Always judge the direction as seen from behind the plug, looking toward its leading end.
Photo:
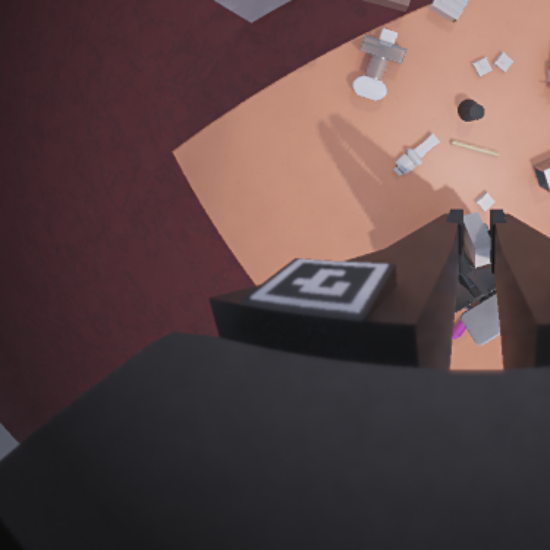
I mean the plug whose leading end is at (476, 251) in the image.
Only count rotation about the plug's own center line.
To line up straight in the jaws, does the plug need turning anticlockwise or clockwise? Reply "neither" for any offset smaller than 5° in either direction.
clockwise
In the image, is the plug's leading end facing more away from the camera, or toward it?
away
